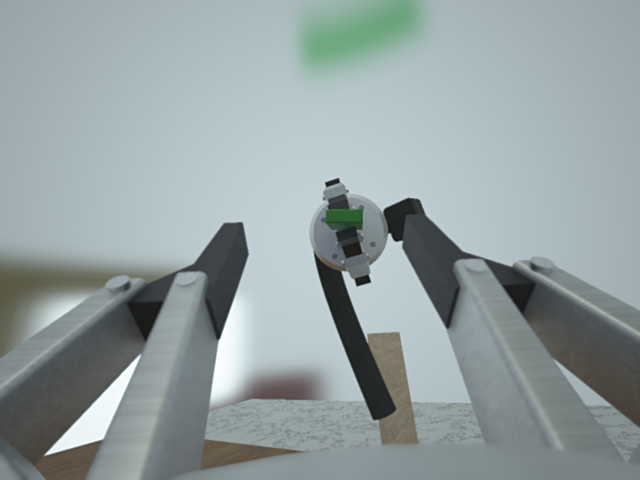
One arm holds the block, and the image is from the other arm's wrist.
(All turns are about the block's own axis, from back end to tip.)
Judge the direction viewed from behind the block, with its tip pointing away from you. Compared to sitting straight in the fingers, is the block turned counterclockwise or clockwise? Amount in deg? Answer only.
Counterclockwise, 17°

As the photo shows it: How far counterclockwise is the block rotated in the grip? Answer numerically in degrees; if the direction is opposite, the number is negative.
-17
